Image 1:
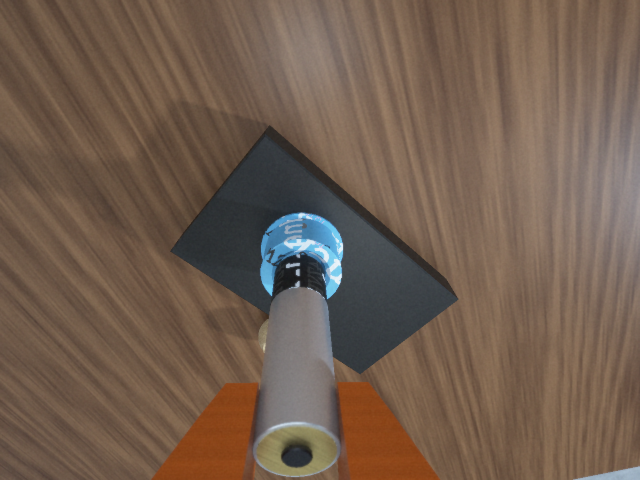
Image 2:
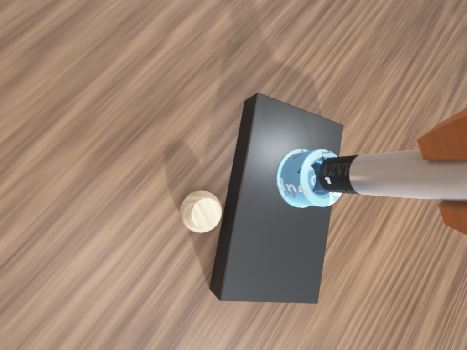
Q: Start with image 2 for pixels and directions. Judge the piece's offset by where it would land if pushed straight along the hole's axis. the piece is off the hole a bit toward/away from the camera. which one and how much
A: away, 1.9 mm

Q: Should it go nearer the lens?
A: Yes

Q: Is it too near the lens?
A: No

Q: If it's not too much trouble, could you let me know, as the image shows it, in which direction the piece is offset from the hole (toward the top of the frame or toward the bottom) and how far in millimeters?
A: Toward the top of the frame, 1.5 mm

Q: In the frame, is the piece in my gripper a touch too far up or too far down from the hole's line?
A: up

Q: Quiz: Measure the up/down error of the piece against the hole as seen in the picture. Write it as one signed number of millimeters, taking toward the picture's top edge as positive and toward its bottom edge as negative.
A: +1.5 mm
